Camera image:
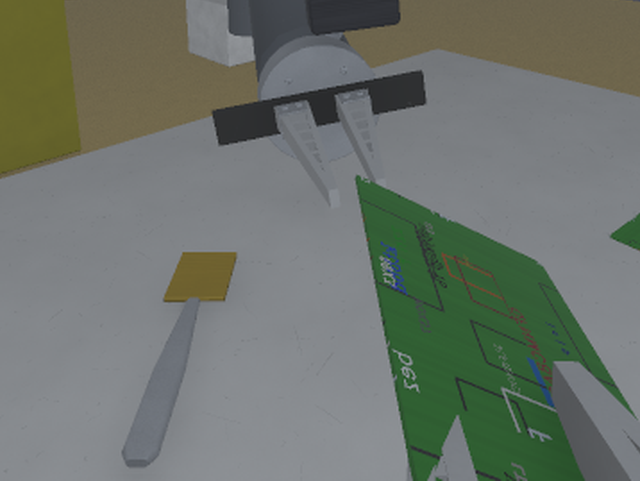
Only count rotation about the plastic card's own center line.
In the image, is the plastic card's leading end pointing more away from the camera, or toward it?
away
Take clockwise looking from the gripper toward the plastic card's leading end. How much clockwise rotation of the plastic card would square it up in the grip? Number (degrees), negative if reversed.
-28
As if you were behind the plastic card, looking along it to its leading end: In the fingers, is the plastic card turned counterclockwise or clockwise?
clockwise
